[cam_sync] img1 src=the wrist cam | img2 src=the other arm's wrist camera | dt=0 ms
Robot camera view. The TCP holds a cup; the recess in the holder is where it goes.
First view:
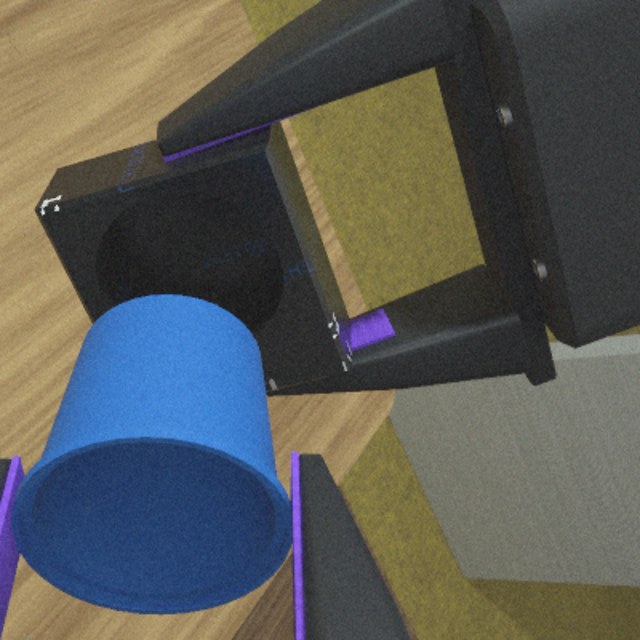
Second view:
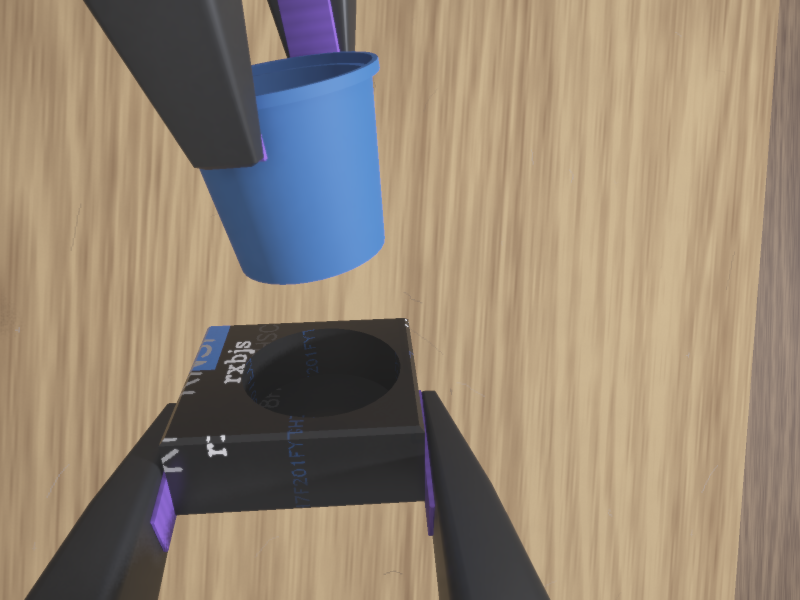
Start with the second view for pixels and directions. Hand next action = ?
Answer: Swing the cup's rear end 8 deg to the right, pivoting on its leading end. Then guide it straight in.

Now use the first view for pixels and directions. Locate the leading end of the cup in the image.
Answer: [171, 364]

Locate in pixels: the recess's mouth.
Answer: [189, 277]

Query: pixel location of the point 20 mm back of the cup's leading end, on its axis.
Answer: [162, 452]

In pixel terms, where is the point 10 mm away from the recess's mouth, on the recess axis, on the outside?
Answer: [183, 304]

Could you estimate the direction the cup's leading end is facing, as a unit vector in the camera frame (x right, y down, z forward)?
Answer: [-0.04, -0.63, 0.78]

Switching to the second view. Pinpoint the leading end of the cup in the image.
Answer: [313, 249]

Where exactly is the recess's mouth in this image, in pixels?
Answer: [322, 368]

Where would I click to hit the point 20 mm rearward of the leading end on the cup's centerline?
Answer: [290, 156]

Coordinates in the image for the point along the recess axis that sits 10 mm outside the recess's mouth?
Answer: [318, 331]

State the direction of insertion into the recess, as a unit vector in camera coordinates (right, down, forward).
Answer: [0.02, 0.89, 0.46]

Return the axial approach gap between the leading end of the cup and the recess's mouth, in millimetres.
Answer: 30.4

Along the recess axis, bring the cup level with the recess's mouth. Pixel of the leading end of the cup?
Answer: [323, 370]

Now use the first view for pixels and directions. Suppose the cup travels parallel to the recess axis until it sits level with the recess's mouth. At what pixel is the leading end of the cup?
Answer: [194, 274]
